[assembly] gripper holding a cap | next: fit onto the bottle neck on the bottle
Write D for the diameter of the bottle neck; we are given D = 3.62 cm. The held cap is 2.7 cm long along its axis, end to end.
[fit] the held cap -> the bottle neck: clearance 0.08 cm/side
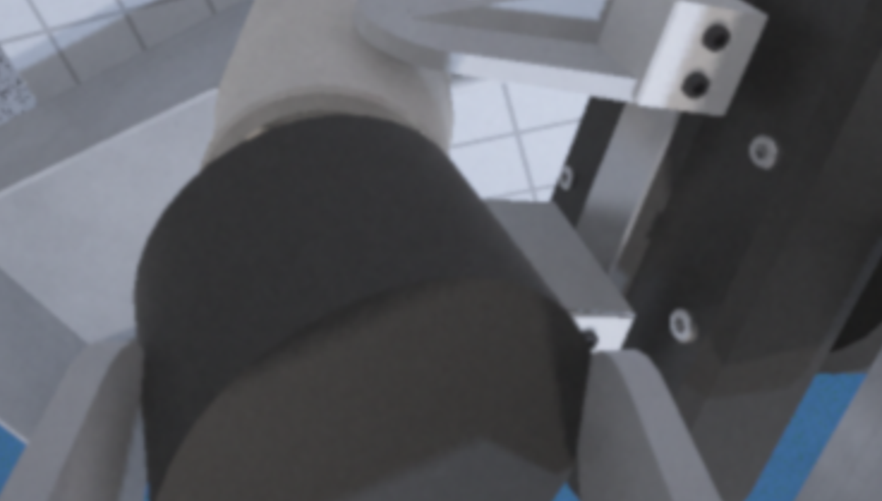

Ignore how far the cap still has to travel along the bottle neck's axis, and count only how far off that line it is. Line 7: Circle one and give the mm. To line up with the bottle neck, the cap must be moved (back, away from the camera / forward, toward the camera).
Back, away from the camera, 2.4 mm

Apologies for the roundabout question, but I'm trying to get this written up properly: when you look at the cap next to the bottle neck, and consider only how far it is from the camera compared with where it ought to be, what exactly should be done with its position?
Move it farther from the camera

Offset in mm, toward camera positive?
2.4 mm

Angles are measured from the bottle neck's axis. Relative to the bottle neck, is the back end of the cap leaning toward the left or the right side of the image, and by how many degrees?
Toward the right side, 20 degrees
